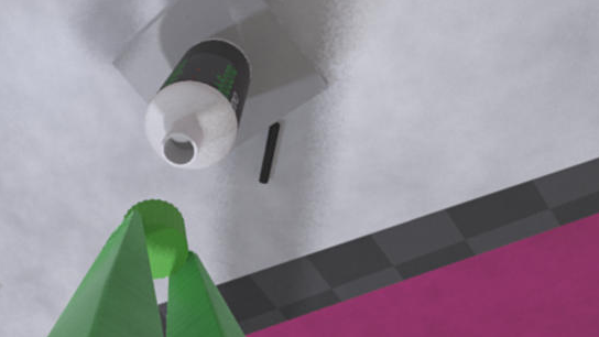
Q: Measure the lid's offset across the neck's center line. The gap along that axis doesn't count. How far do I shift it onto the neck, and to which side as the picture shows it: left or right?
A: 3.2 mm to the left
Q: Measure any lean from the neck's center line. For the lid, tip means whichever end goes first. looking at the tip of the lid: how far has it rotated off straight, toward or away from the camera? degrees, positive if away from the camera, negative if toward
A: +9°
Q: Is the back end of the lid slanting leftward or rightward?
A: It slants rightward.
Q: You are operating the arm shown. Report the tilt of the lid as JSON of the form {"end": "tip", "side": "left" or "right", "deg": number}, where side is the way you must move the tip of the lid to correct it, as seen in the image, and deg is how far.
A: {"end": "tip", "side": "right", "deg": 14}
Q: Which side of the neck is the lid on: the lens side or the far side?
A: the far side
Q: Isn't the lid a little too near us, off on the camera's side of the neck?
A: No
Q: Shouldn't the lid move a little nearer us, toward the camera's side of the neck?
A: Yes
